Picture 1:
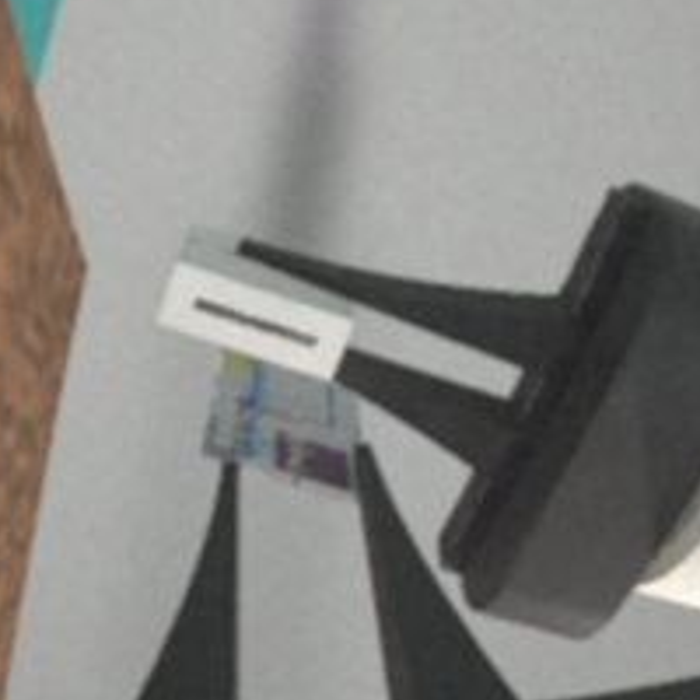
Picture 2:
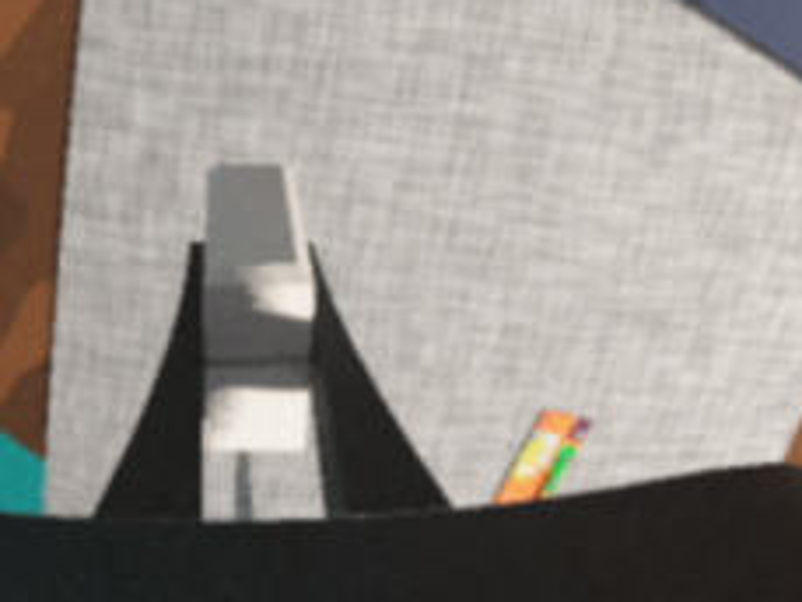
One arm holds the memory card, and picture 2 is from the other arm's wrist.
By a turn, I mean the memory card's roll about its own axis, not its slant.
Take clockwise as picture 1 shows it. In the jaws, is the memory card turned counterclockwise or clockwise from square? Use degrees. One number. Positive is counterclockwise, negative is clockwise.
-22
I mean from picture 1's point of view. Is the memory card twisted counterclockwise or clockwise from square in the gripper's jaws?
Clockwise
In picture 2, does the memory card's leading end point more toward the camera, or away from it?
Toward
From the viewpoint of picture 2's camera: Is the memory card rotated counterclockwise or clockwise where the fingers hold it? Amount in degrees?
Counterclockwise, 22°
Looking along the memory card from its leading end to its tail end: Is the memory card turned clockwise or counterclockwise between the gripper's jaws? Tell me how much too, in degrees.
Counterclockwise, 22°
